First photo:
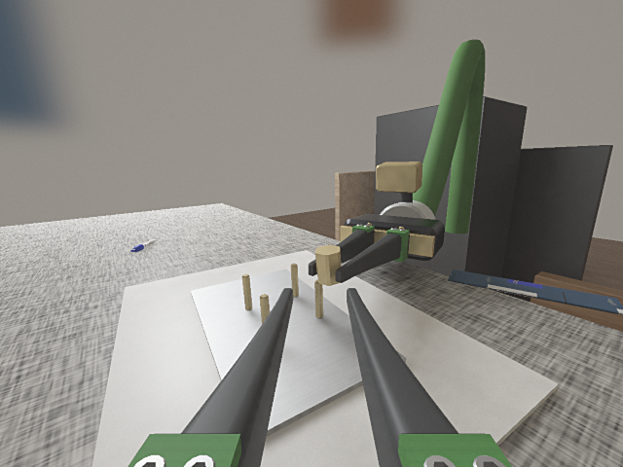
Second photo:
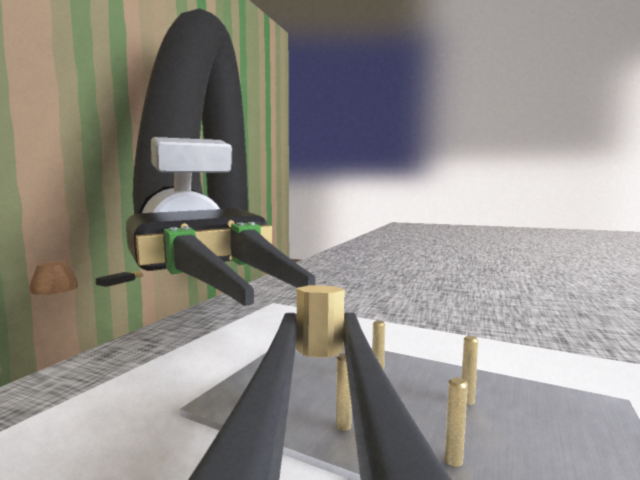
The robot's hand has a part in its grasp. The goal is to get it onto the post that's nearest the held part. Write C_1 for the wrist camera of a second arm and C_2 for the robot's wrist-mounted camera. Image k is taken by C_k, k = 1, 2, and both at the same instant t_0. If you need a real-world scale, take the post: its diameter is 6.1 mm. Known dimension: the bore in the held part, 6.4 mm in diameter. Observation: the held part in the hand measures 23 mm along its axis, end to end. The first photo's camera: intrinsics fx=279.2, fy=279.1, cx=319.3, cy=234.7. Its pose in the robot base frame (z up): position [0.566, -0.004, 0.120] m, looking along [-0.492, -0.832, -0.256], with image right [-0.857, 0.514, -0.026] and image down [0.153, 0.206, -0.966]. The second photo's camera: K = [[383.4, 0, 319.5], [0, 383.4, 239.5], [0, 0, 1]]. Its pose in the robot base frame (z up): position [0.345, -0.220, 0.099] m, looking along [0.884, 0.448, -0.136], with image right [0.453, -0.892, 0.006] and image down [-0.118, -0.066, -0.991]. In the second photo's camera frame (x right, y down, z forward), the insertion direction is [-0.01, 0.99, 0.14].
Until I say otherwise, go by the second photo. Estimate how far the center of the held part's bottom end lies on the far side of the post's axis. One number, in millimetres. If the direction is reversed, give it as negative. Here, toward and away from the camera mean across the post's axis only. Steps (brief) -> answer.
The second photo: bottom at x=319, y=350, post at x=344, y=355
The first photo: bottom at x=330, y=279, post at x=318, y=280
Let g be the gap along the axis, d the offset away from the second photo's camera, and s the offset to the right in the second photo
s ≈ -9.4 mm
In the second photo it looks 1.6 mm out along the axis: 0.91 g + 0.41 d + 0.01 s = 1.6
In the first photo it looks 0.4 mm out along the axis: 0.91 g - 0.33 d + 0.23 s = 0.4
Solving: g = 2.4 mm, d = -1.2 mm
=> -1.2
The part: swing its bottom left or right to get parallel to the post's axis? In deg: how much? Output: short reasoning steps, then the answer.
Bottom at x=319, y=350
20 mm back along its center line: x=320, y=297
If it were straight, that would be at x=319, y=298
The difference has a component of 0.4 px right
At about 2.69 px/mm, that's 0.4 / 2.69 = 0.1 mm
Its tail end leans asin(0.1 / 20) = 0° that way
=> 0 deg
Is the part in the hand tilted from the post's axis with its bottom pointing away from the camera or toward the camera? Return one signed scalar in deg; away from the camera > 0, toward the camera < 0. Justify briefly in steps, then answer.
If it were straight, the part would be seen about 66° from end-on
It's seen about 72° from end-on
Its tail end leans 72 - 66 = 6° away from the camera, so its bottom points toward the camera
=> -6
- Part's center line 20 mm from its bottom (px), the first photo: x=327, y=253
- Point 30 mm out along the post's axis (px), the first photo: x=317, y=241
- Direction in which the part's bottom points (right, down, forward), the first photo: [0.09, 0.94, 0.33]
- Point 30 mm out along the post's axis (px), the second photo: x=345, y=278
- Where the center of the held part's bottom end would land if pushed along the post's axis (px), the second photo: x=319, y=356
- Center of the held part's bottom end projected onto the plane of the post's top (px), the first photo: x=330, y=283
